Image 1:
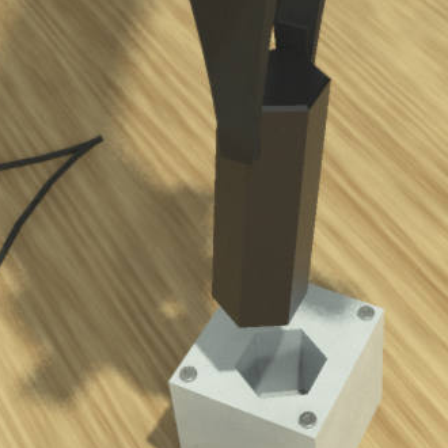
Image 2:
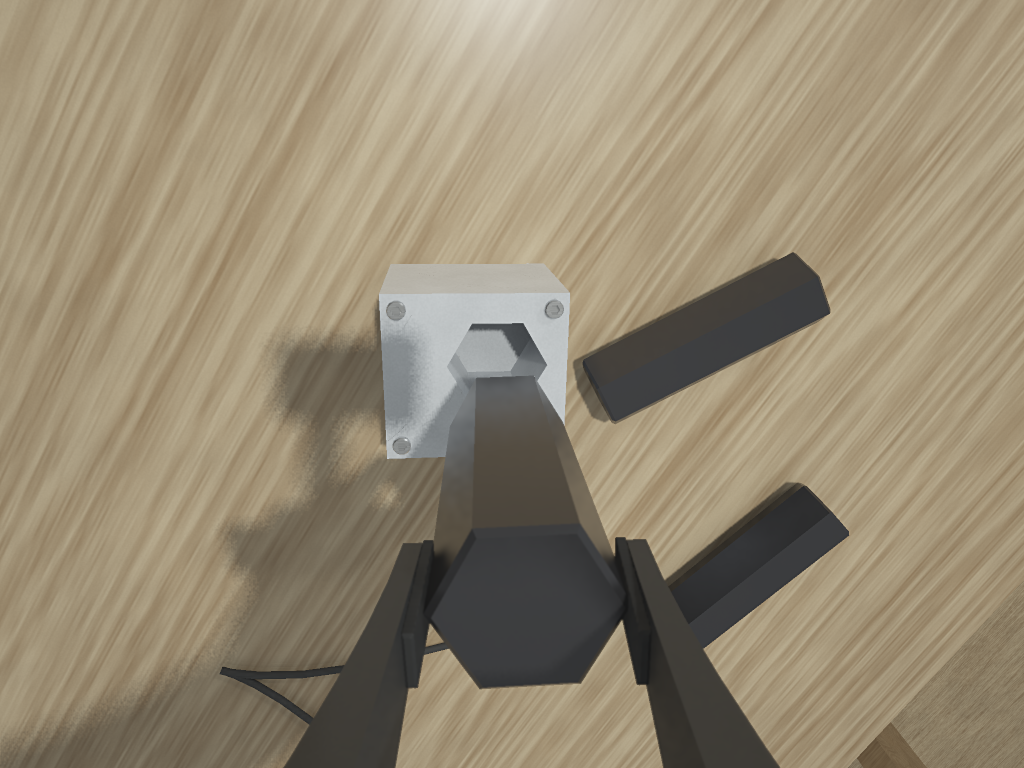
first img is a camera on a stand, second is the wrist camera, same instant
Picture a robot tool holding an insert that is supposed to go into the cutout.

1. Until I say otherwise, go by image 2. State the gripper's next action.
Tilt the insert's tail end 2 degrees right and 5 degrees away from the camera, pivoting on its leading end. Turn it 2 degrees clockwise, as seen from its tail end. Shift the insert 1.9 mm right and 6.7 mm toward the camera. Then slide it straight in.
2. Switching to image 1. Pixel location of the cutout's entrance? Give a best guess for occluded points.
(281, 362)
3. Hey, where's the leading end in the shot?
(259, 296)
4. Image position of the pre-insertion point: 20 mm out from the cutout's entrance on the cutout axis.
(278, 329)
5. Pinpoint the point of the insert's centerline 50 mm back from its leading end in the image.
(266, 197)
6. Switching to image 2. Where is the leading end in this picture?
(506, 423)
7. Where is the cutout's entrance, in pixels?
(497, 365)
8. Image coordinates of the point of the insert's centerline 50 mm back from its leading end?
(514, 488)
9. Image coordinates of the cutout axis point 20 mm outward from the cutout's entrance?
(502, 384)
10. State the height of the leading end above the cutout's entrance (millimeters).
35.7 mm
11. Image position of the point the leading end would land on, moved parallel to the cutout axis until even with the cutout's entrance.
(496, 384)
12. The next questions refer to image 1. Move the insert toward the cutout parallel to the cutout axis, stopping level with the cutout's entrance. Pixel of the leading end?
(265, 356)
